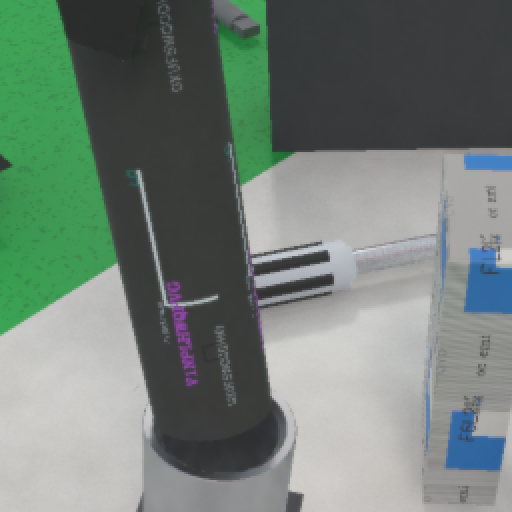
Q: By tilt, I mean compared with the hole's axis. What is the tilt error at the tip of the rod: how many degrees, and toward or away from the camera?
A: 13.2° toward the camera
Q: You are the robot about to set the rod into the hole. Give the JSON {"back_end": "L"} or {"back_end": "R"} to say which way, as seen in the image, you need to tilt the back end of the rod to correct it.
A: {"back_end": "R"}
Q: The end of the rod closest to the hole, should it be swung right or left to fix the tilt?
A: It should be swung left.
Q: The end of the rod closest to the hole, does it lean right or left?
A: It leans right.
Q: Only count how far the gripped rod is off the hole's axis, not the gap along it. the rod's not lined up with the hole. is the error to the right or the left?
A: to the left
